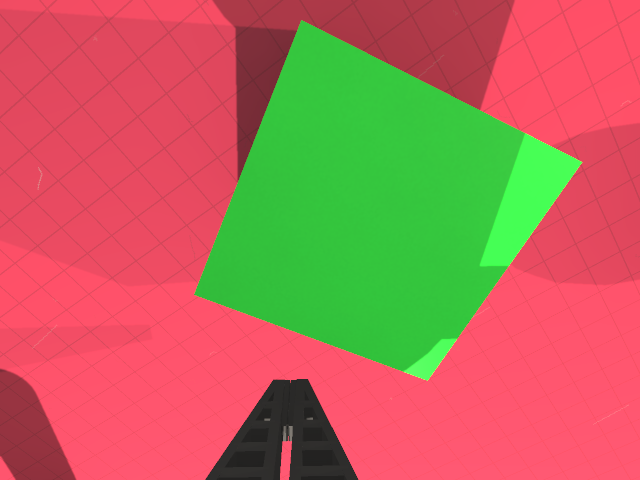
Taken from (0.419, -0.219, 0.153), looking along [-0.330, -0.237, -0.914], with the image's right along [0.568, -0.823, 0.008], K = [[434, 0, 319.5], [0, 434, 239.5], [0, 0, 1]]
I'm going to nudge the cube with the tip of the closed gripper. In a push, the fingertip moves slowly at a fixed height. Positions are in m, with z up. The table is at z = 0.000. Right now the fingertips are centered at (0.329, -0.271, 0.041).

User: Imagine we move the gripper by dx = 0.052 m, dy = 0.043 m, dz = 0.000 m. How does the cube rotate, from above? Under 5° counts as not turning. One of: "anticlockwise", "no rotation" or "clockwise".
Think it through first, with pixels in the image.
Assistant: The push goes from (291, 387) to (261, 194).
In the image, it goes mostly up.
The center of mass is at (361, 189). Projected to the push's height, it's at (365, 199).
The push's line passes left of the center of mass.
Pushing up, left of the center of mass, turns it clockwise.
Answer: clockwise

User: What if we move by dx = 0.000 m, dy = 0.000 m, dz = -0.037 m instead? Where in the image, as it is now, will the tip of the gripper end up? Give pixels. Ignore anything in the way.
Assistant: (295, 321)

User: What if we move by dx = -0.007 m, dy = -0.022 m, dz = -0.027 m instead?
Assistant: (330, 374)
